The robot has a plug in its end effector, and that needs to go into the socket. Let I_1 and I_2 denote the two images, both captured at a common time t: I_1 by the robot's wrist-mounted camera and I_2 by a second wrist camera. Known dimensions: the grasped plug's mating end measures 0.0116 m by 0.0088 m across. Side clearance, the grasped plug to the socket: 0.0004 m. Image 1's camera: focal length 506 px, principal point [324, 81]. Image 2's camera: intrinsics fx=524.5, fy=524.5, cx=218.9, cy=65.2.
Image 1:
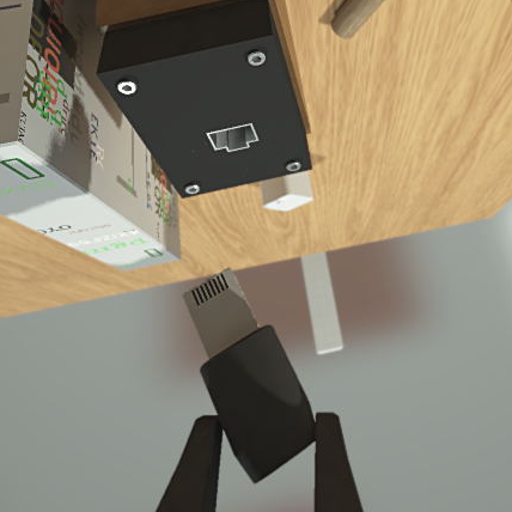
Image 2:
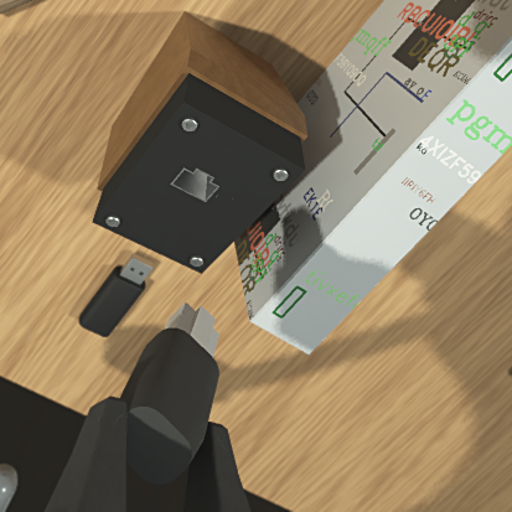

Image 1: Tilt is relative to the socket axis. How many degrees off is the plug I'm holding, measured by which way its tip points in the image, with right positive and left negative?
-23°
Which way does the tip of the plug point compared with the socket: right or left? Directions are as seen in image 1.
Left
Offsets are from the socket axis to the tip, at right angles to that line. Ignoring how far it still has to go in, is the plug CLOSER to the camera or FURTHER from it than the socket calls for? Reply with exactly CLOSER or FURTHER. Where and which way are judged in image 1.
CLOSER
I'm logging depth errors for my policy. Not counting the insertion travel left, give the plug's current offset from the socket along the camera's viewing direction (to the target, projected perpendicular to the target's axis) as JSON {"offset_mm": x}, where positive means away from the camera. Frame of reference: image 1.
{"offset_mm": -2}
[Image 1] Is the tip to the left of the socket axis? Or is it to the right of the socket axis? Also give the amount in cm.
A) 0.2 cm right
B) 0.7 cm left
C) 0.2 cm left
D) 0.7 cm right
B
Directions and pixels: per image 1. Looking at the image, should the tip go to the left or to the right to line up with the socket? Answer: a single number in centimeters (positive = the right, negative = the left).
+0.7
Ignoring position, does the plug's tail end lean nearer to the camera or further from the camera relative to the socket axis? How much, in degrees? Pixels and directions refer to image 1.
Further, 11°
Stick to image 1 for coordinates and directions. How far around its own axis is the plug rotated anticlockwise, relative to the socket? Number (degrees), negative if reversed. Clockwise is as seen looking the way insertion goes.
-6
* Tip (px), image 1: [208, 282]
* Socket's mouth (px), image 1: [233, 136]
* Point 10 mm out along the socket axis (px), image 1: [234, 164]
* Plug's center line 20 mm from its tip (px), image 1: [246, 368]
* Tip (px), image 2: [194, 325]
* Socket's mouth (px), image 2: [195, 185]
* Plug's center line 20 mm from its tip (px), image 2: [175, 379]
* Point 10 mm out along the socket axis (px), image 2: [192, 208]
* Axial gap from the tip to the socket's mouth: 4.4 cm
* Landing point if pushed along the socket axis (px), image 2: [205, 200]
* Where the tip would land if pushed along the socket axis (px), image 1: [207, 134]
